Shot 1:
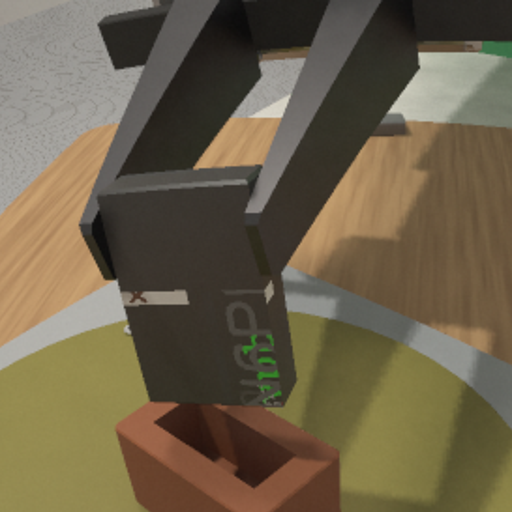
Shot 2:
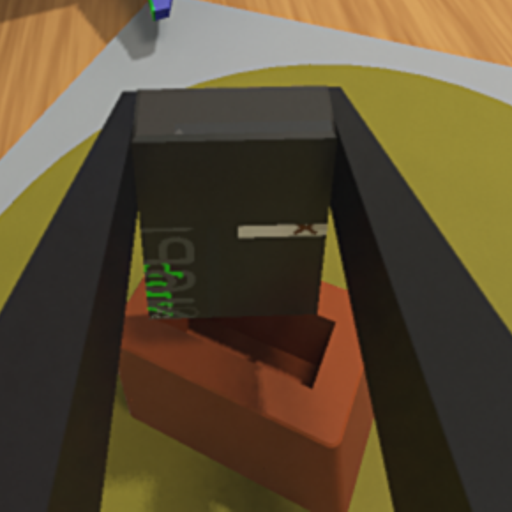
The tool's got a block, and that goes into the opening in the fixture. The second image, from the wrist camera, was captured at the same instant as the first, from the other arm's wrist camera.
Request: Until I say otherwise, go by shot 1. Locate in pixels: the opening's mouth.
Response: (222, 437)
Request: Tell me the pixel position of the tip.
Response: (223, 393)
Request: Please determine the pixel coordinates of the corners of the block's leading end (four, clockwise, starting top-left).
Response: (170, 380), (293, 384), (281, 407), (154, 402)
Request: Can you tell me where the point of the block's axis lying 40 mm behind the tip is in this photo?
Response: (183, 196)
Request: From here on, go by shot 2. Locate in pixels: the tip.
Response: (232, 290)
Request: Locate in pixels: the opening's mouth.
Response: (244, 320)
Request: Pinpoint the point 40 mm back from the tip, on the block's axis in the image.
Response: (233, 127)
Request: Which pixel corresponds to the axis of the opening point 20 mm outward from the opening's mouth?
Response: (232, 242)
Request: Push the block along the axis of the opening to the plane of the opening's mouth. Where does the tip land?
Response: (238, 329)
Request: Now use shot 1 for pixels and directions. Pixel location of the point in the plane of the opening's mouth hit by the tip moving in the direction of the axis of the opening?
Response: (229, 433)
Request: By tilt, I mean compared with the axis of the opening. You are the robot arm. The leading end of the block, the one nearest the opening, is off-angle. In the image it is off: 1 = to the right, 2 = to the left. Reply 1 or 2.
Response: 1
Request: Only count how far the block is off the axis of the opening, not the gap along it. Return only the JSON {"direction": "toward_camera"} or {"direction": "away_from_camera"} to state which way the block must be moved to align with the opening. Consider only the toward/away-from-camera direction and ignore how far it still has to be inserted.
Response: {"direction": "toward_camera"}
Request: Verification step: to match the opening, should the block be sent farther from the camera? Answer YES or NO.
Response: NO
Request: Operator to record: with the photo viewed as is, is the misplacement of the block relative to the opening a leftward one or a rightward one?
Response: Rightward
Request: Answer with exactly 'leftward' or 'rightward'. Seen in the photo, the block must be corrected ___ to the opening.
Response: leftward
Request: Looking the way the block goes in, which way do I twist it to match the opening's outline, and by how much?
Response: Clockwise, 28°
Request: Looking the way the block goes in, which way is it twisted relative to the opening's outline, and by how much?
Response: Counterclockwise, 28°
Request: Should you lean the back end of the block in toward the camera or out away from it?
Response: toward
